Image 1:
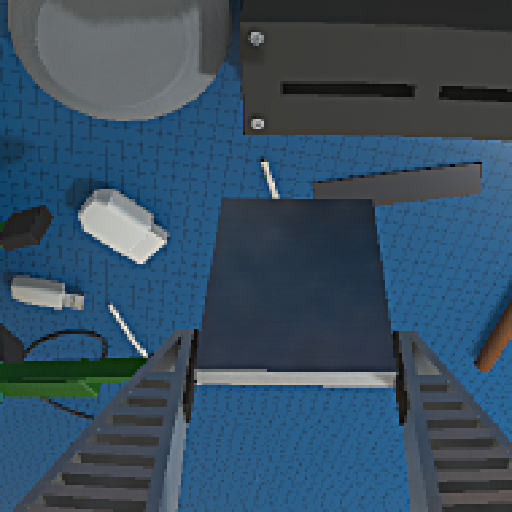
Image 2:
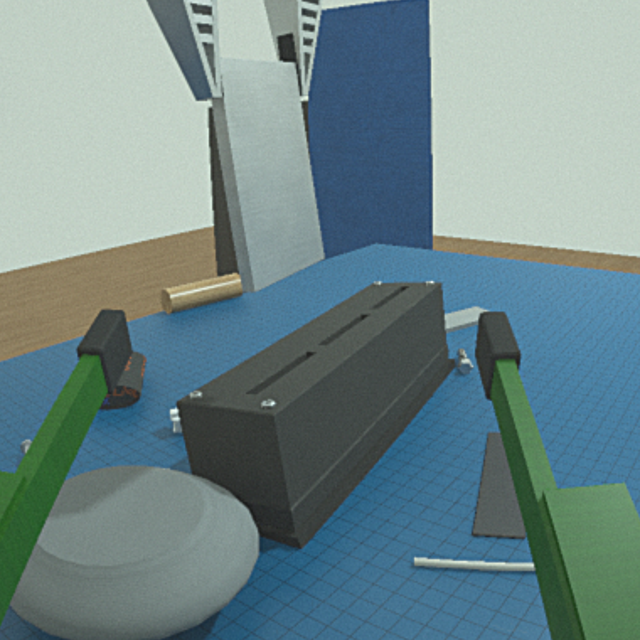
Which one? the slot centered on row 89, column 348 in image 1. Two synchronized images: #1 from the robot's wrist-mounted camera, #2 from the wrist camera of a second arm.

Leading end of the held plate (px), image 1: x=297, y=204
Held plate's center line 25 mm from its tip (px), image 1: x=297, y=253
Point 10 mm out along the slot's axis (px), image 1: x=350, y=101
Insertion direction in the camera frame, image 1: [0.00, -0.67, 0.74]
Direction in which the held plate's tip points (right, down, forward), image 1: [0.01, -0.65, 0.76]
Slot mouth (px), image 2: x=283, y=371
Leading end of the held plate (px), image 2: x=287, y=274
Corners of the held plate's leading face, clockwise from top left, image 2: x=242, y=292, x=313, y=259, x=324, y=259, x=255, y=292
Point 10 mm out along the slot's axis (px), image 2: x=279, y=347
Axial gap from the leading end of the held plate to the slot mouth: 43.2 mm
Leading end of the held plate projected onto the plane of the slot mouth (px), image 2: x=303, y=392
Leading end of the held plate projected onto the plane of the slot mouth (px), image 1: x=296, y=137
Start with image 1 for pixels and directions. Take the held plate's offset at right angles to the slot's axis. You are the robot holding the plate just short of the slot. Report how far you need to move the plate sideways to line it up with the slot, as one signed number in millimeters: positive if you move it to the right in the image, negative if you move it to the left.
+19.4 mm
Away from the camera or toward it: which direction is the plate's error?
Away from the camera.
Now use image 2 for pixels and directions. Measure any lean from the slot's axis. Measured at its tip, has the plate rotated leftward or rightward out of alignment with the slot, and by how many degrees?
Rightward, 2°
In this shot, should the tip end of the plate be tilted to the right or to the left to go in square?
It should be tilted to the left.
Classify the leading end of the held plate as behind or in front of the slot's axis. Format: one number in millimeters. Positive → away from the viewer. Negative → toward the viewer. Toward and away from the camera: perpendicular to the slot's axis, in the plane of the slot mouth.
-25.4
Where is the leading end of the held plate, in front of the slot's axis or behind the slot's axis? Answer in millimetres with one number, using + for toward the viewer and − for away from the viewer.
25.4
